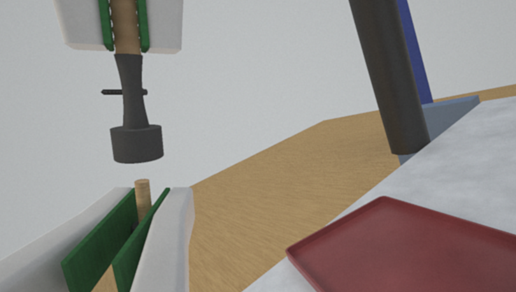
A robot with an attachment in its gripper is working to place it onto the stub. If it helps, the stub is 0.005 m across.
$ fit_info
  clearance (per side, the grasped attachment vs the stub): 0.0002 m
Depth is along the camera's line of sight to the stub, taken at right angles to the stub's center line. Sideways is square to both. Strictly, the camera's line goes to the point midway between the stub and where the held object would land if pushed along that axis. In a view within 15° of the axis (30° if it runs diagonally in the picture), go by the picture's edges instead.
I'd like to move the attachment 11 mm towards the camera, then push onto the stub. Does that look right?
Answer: No. That move goes the wrong way. Shift the attachment 11 mm away from the camera. Then guide it straight on.
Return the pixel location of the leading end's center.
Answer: (139, 157)
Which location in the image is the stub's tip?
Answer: (141, 181)
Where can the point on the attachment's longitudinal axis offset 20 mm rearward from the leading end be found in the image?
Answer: (132, 92)
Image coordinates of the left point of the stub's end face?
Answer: (134, 182)
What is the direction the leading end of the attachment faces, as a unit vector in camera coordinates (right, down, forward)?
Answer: [0.00, 0.97, 0.23]
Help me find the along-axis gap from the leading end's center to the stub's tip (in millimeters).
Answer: 12
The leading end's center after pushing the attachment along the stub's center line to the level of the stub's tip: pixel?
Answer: (143, 191)
